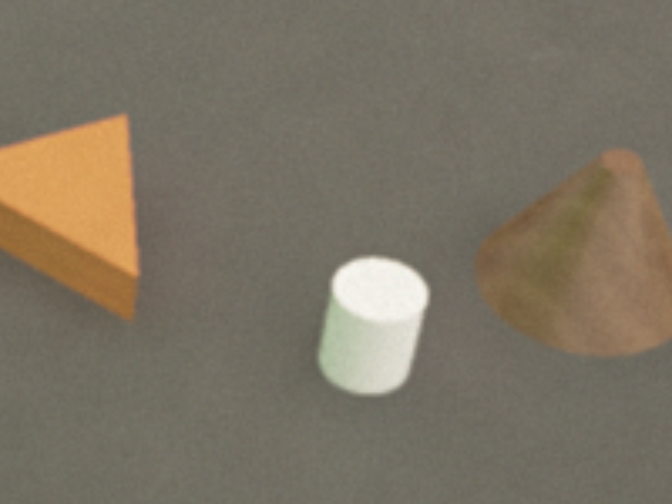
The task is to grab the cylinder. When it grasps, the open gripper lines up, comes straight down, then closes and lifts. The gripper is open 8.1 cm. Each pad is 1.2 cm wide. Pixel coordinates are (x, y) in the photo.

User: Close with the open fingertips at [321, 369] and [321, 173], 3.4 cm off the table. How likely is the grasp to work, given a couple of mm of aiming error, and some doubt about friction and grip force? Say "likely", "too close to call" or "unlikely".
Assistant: unlikely
